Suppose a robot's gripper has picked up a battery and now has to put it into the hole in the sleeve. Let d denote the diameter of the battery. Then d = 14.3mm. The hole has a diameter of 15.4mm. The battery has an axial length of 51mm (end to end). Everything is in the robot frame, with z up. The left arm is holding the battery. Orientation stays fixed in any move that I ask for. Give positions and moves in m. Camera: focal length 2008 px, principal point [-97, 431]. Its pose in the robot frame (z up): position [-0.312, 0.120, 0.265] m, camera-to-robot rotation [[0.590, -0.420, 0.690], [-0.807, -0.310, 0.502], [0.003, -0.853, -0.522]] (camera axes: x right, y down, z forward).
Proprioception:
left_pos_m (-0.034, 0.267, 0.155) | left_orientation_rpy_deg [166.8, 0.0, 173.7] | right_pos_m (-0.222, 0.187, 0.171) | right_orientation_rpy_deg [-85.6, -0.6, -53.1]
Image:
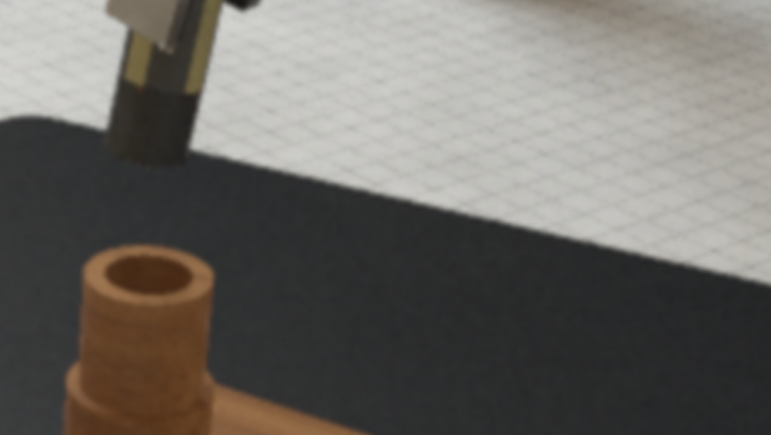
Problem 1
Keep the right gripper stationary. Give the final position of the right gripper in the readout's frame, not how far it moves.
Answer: (-0.222, 0.187, 0.171)

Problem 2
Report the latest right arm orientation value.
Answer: [-85.6, -0.6, -53.1]
